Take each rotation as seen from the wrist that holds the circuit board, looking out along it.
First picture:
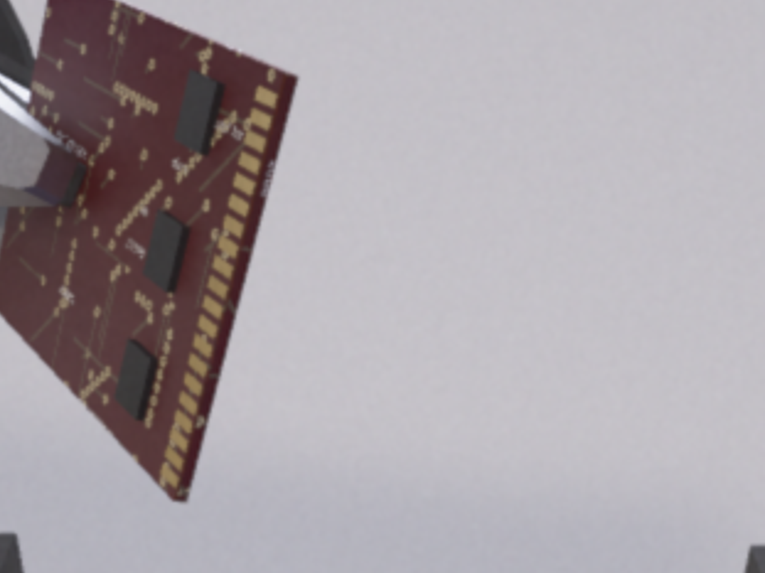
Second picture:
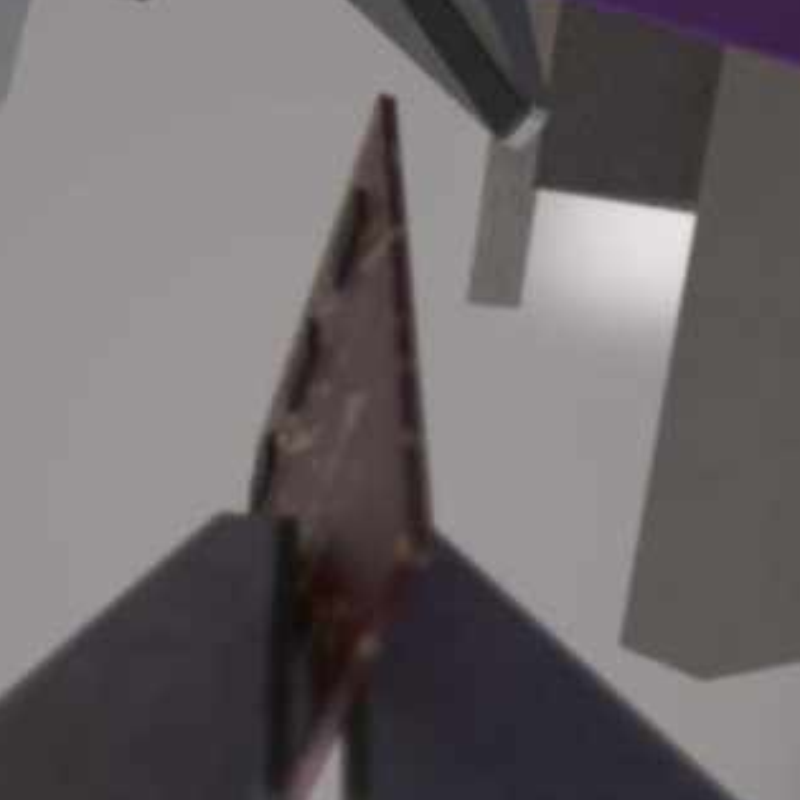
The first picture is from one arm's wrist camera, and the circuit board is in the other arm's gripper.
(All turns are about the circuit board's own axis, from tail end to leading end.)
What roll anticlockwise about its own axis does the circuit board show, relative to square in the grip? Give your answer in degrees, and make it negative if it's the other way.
-16
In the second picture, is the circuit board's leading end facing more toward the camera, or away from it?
Away
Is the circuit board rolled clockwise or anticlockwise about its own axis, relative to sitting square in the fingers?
Clockwise
